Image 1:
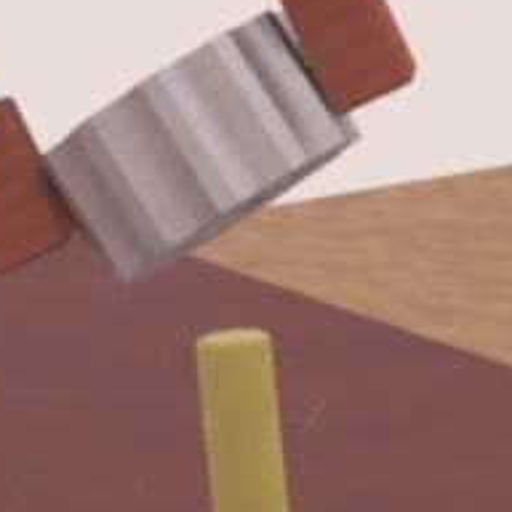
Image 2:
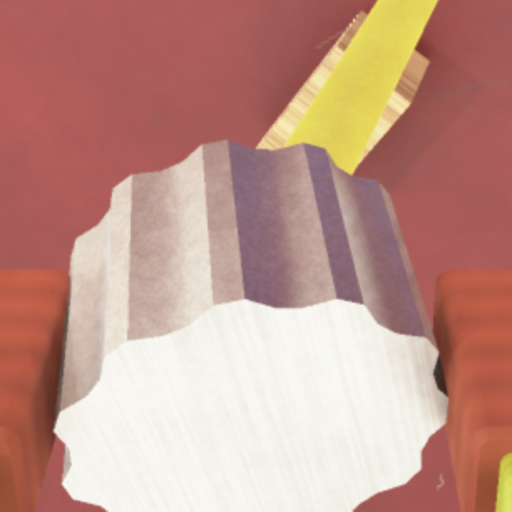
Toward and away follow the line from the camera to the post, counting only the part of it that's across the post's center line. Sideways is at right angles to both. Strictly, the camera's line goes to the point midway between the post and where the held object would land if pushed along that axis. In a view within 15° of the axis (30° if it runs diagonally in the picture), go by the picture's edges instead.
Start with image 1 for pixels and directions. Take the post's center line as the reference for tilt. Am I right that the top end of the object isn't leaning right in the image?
Yes
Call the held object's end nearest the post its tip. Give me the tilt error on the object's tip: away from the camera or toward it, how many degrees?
Toward the camera, 13°
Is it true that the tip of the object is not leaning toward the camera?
No
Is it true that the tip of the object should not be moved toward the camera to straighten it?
Yes
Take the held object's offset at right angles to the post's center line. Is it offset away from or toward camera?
Away
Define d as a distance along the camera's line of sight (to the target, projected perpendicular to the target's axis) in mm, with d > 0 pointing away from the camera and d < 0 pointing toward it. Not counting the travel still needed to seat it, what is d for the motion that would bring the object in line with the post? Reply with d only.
-0.7
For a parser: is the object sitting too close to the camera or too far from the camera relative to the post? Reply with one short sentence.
It is too far from the camera.
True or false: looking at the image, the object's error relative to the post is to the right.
True
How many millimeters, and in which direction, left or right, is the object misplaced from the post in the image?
1.9 mm, right
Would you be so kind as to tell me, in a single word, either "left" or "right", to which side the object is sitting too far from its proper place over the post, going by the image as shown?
right
